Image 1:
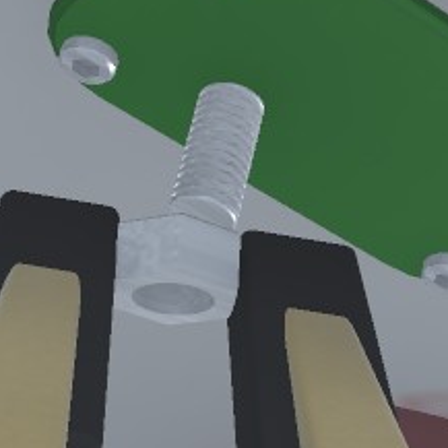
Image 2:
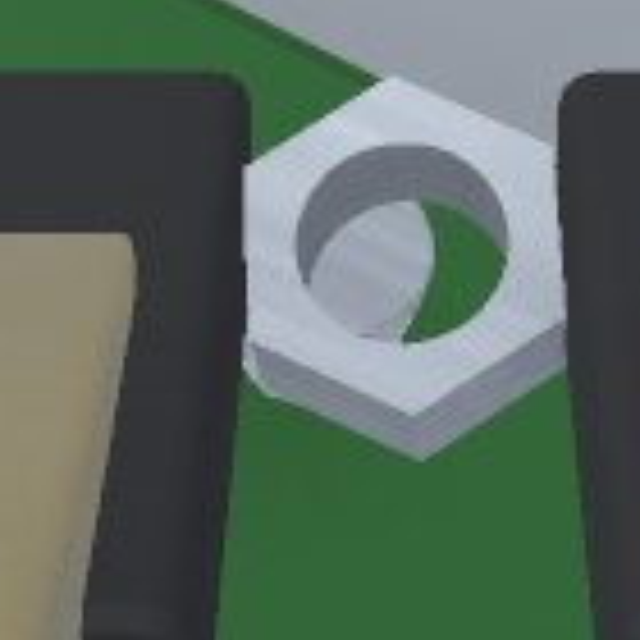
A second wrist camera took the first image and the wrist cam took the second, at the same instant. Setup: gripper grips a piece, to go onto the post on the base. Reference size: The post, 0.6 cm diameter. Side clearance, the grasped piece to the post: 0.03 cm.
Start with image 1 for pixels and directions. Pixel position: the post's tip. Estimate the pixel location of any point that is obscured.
[202, 217]
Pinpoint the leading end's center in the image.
[177, 240]
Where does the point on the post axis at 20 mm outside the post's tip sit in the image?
[146, 435]
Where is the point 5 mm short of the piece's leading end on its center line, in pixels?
[173, 298]
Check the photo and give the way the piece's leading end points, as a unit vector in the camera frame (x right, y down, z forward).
[0.07, -0.88, 0.47]
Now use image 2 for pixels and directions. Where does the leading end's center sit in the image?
[410, 297]
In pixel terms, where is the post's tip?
[348, 248]
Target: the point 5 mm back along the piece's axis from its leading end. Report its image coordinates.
[402, 243]
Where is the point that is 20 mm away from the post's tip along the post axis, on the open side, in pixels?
[423, 73]
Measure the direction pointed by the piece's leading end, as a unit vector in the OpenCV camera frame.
[0.05, 0.35, 0.94]
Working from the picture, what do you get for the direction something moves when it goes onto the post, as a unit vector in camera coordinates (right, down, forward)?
[-0.12, 0.25, 0.96]
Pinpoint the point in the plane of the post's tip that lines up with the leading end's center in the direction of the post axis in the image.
[394, 327]
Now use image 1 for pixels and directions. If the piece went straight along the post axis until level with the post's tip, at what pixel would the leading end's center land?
[188, 196]
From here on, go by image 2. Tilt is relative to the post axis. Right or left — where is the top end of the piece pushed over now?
It is pushed over to the left.
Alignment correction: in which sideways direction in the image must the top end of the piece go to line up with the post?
Right
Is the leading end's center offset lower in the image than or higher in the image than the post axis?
lower
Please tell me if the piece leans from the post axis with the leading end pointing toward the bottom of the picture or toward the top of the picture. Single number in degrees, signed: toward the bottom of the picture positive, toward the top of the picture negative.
6
